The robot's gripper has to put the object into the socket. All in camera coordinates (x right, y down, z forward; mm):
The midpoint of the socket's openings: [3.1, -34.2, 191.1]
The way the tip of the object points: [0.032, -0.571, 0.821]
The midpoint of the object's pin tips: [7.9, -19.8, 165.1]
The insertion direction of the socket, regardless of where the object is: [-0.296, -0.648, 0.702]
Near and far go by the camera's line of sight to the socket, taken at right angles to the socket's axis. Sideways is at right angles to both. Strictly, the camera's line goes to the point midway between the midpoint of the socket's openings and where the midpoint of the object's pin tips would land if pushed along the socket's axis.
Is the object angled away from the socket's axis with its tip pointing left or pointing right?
Right
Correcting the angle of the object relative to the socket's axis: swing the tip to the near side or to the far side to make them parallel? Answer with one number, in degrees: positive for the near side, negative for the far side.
16
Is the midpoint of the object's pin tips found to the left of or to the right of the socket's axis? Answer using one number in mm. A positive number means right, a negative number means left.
-0.5
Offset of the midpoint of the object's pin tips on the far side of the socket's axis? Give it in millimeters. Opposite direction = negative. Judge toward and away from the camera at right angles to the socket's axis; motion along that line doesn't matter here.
-8.1
